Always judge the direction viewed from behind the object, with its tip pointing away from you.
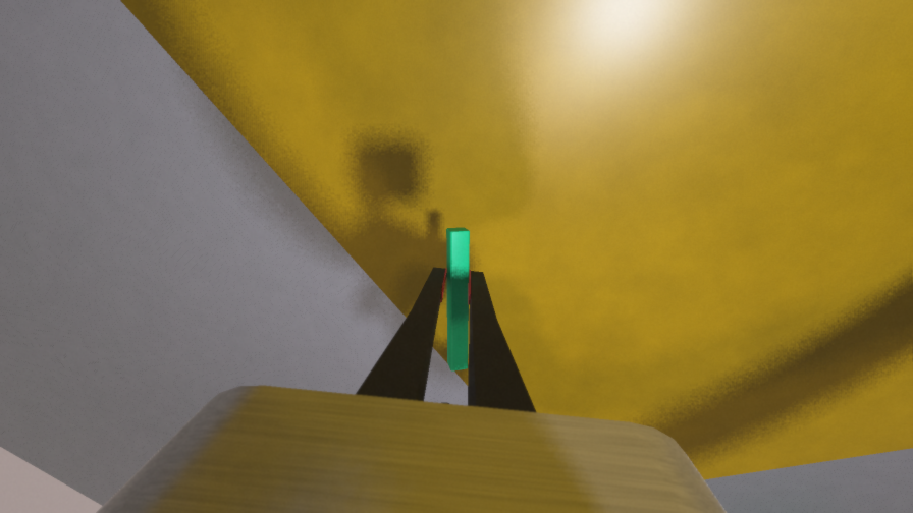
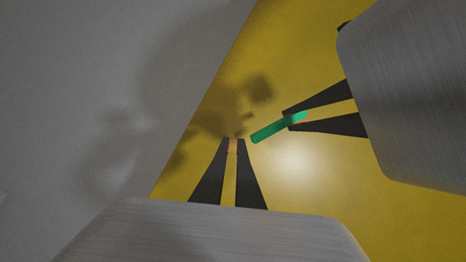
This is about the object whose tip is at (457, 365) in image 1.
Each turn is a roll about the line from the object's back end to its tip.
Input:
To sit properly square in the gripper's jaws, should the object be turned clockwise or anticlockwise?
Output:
clockwise
